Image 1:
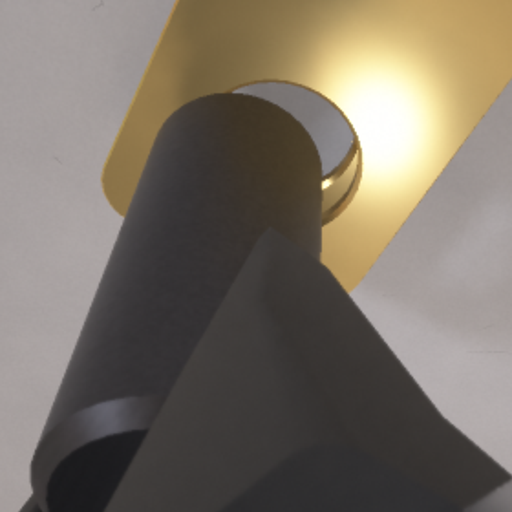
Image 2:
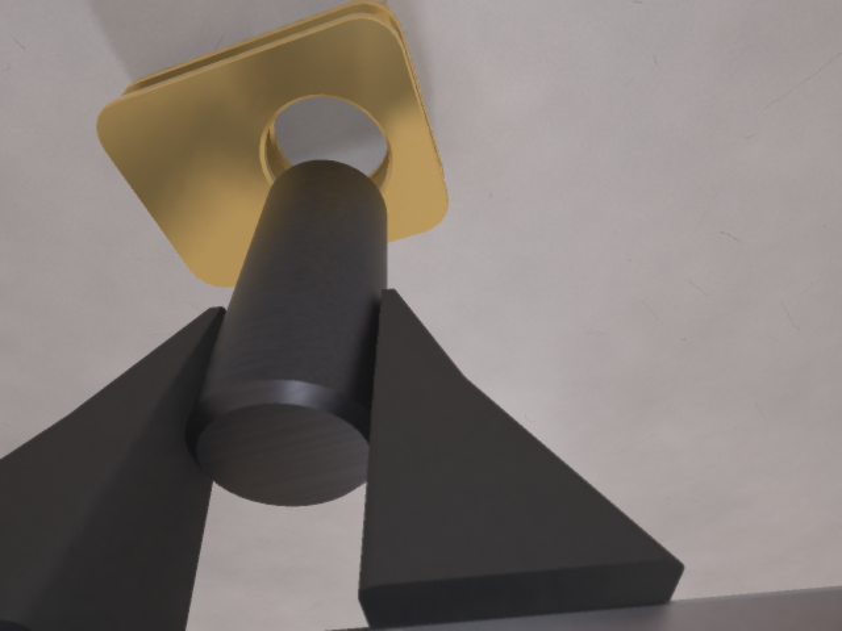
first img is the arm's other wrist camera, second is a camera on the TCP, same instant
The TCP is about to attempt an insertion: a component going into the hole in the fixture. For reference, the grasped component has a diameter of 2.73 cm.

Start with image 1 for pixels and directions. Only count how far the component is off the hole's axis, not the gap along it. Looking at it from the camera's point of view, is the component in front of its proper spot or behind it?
front

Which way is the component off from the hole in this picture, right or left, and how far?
Left, 6.1 mm

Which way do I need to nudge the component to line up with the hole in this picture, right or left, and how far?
Right, 6.1 mm

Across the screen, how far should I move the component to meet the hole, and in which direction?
6.1 mm to the right
